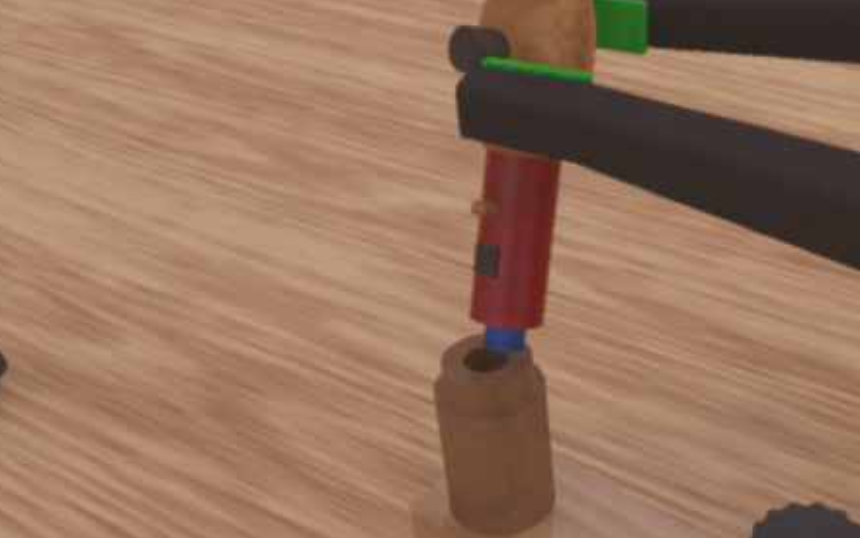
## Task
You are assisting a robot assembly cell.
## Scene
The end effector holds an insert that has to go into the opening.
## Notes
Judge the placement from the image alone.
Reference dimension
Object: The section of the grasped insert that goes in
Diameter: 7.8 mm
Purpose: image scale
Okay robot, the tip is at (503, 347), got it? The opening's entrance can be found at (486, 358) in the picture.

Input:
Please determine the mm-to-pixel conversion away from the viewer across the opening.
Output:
3.1

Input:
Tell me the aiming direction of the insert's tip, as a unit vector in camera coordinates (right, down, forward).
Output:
[-0.13, 0.97, 0.22]

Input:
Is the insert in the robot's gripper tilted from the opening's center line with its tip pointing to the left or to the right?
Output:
Left

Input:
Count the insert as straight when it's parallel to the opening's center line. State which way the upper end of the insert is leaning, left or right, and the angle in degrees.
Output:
Right, 12 degrees

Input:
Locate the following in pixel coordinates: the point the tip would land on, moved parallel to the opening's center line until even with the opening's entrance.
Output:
(505, 362)

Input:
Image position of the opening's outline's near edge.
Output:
(487, 372)

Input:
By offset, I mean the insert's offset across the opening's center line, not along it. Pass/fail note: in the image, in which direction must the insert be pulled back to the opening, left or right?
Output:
Left

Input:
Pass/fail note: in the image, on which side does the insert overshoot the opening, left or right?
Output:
Right

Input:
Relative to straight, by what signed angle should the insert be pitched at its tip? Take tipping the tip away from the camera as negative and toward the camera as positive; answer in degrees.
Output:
-20°

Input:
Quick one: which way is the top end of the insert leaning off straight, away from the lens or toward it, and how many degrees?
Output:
Away from the lens, 20°

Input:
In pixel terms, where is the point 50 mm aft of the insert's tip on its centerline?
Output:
(532, 75)

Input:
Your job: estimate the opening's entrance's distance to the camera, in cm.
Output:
24.5 cm

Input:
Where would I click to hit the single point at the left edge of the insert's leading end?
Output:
(482, 345)

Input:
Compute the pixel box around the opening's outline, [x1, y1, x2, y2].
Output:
[463, 345, 509, 372]
